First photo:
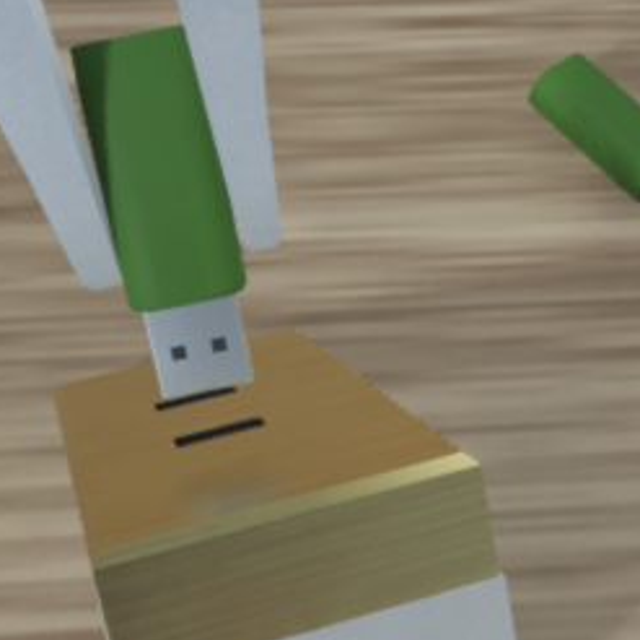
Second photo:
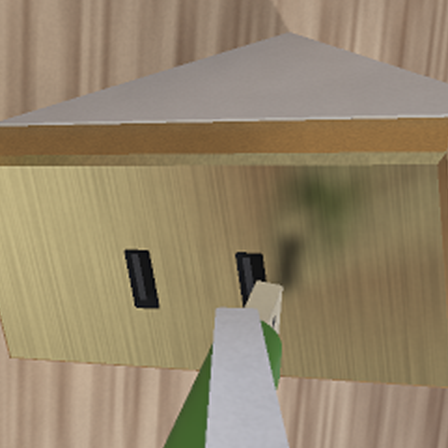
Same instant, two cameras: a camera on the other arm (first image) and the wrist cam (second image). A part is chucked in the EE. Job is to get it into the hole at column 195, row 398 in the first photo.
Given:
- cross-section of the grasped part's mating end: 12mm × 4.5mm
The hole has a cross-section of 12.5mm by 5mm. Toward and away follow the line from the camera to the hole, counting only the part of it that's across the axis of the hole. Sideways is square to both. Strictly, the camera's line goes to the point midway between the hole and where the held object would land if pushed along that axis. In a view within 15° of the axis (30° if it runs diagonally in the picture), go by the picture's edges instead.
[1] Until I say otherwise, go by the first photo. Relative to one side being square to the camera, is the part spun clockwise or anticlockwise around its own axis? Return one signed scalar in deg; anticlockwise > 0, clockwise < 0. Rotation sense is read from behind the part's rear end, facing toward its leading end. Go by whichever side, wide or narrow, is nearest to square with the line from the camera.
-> -4
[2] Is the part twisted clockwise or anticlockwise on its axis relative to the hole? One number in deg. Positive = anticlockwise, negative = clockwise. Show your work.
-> Across its leading end, its midline runs from (164, 395) to (253, 377)
Matched to the hole, that would run from (164, 397) to (252, 375)
So it's rolled about 11° clockwise
=> -11
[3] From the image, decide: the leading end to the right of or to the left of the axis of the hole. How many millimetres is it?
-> Right, 2.2 mm
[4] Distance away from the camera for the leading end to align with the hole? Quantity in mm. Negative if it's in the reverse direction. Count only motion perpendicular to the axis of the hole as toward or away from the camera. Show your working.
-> The first photo: leading end at (208, 386), hole at (195, 398)
The second photo: leading end at (267, 312), hole at (142, 279)
Let g be the gap along the axis, d the offset away from the first photo's camera, and s the offset to the right in the first photo
s ≈ 2.2 mm
In the first photo it looks 1.1 mm out along the axis: 0.97 g + 0.25 d = 1.1
In the second photo it looks 20.6 mm across the axis (right is positive): -0.85 d - 0.52 s = 20.6
Solving: g = 7.7 mm, d = -25.6 mm
=> 25.6
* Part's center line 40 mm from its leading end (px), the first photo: (139, 77)
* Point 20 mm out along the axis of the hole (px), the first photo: (166, 269)
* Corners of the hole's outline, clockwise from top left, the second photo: (123, 249), (149, 249), (160, 309), (135, 308)
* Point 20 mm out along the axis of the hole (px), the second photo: (99, 345)
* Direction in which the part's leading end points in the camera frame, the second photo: [0.28, -0.37, 0.89]
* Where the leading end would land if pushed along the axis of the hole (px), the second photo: (277, 287)
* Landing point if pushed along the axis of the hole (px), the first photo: (220, 441)
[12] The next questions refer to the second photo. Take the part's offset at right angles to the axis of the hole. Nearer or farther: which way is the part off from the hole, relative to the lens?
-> Nearer
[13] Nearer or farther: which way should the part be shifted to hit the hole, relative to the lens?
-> Farther
